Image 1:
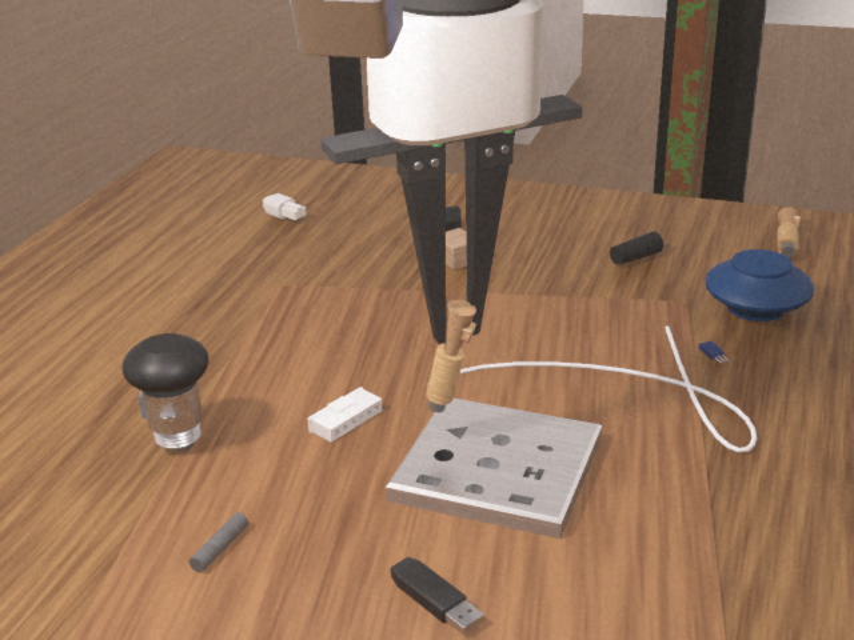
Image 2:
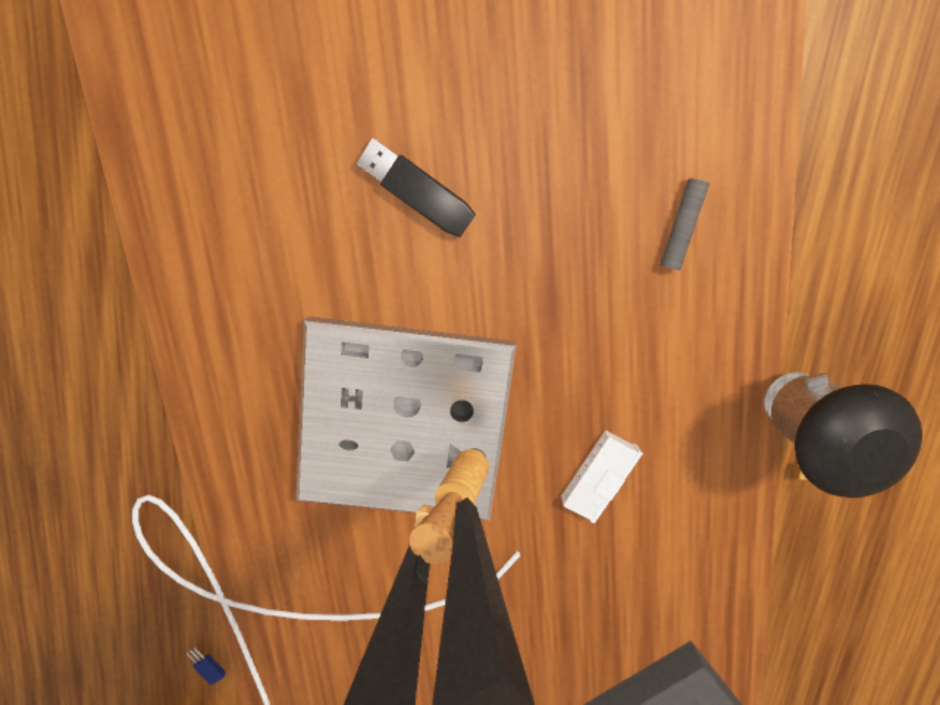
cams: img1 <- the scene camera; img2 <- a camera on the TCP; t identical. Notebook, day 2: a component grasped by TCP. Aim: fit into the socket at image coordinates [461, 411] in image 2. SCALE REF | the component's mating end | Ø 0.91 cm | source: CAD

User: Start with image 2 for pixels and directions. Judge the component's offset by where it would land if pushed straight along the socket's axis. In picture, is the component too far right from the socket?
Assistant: Yes
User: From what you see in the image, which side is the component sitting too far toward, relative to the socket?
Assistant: The right
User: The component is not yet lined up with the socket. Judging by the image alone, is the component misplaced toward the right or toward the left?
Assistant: Toward the right
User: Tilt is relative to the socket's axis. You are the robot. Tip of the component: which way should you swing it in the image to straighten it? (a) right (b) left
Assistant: b
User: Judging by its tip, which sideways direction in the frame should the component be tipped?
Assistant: Left
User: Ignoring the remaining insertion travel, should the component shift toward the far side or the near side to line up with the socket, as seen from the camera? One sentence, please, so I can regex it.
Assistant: It should shift toward the near side.
